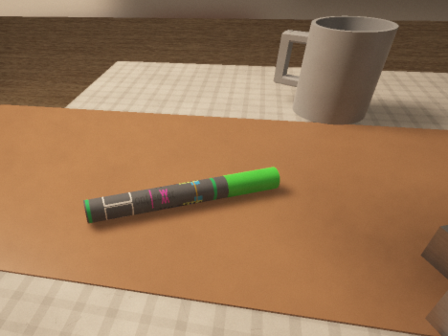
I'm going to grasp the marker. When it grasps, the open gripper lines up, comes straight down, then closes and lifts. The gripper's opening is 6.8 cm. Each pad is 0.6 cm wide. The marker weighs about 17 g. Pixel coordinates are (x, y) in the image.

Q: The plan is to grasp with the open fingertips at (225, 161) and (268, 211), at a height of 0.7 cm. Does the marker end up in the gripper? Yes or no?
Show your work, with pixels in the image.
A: Way in: clear.
The fingers overlap it by 0.9 cm from their tips.
Width at the pads: 1.5 cm
Once gripped, the pads press on it head-on.
Weight: about 17 g
Center of mass: (185, 193), 4.6 cm horizontally from the middle of where it's gripped
The pads can hold that.
Answer: Yes
